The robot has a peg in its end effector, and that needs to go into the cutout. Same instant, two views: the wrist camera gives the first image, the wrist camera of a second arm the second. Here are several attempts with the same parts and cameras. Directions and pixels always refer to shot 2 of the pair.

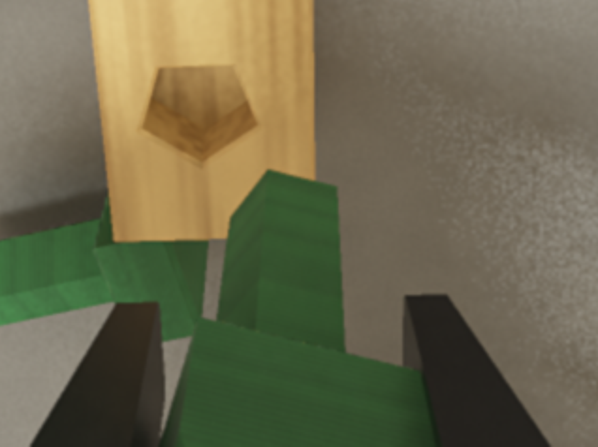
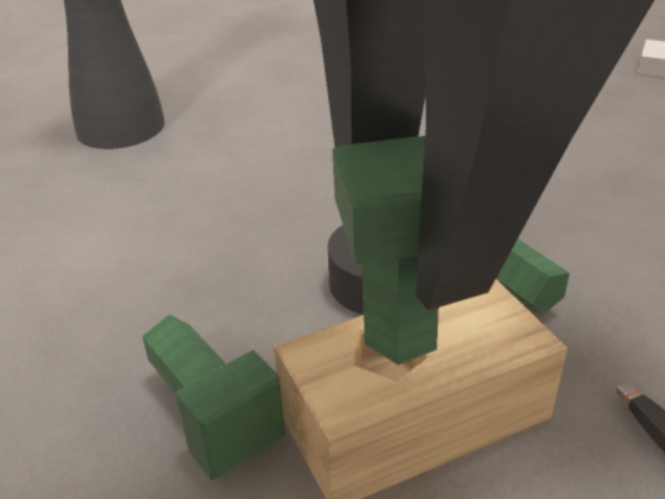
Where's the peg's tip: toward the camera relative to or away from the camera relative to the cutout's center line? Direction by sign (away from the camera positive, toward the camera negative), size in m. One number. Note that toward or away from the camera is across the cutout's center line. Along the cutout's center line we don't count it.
-0.0133
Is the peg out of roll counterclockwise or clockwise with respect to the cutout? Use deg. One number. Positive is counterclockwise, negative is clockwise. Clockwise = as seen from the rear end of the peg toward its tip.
-16.3
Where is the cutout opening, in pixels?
[388, 350]
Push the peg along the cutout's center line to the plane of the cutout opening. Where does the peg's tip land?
[399, 394]
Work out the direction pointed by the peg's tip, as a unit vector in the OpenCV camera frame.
[0.07, 0.82, 0.56]

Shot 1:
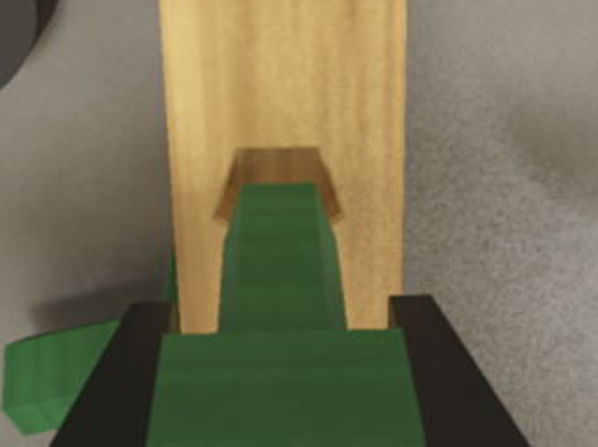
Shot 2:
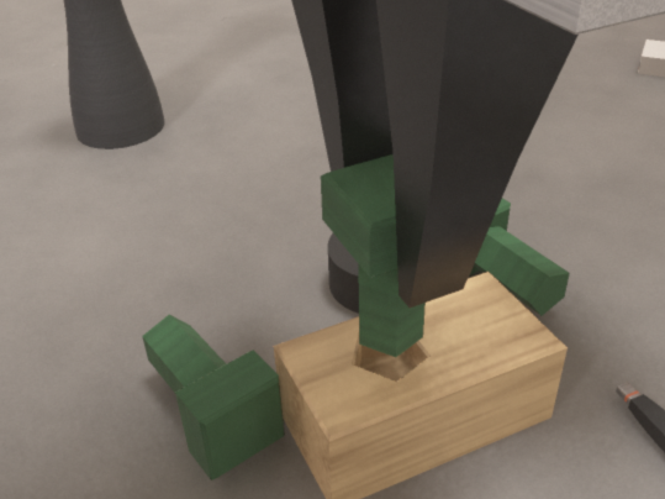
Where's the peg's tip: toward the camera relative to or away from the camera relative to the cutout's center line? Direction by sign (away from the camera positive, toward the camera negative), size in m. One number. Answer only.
0.0000
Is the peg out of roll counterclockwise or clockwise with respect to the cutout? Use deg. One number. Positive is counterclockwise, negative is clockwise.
0.0
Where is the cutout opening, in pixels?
[388, 350]
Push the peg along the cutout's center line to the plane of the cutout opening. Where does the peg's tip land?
[388, 350]
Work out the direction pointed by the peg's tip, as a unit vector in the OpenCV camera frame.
[0.05, 0.80, 0.60]

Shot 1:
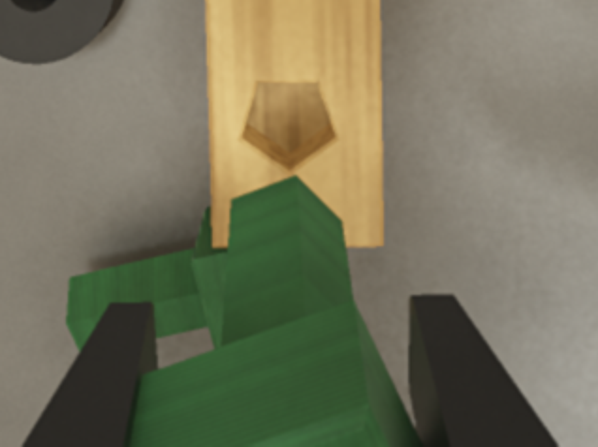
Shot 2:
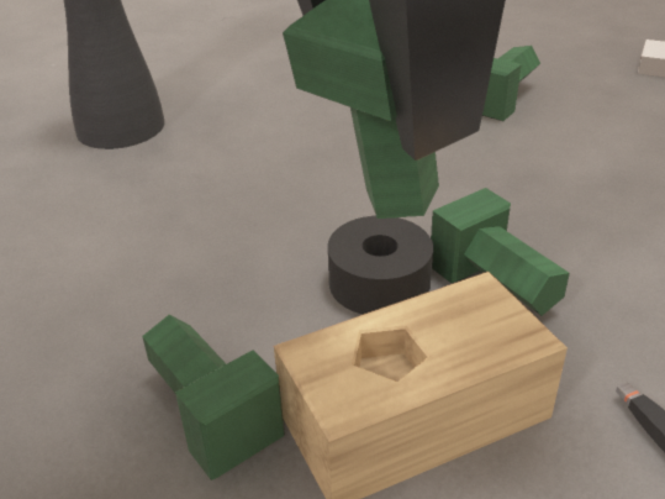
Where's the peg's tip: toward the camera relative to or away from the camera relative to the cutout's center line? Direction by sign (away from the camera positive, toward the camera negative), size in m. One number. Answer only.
0.0011
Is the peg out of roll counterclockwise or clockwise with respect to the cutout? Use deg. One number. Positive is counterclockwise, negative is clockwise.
21.5
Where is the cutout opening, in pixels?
[388, 350]
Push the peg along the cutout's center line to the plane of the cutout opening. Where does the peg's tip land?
[396, 347]
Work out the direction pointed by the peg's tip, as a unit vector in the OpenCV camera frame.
[0.20, 0.71, 0.68]
